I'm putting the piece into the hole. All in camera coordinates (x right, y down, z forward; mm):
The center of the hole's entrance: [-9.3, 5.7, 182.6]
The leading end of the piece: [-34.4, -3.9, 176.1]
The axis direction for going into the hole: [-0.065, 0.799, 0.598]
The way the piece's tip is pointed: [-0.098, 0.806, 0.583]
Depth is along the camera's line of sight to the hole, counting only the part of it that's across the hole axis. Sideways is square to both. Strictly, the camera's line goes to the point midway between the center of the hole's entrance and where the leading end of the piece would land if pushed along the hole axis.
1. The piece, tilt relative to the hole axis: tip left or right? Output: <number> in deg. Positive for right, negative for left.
-2
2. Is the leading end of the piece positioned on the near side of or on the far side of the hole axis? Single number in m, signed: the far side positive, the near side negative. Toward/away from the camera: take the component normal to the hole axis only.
0.0032
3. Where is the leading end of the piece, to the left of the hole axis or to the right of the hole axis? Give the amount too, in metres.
0.0257 m left
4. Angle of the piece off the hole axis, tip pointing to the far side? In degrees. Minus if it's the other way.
-1
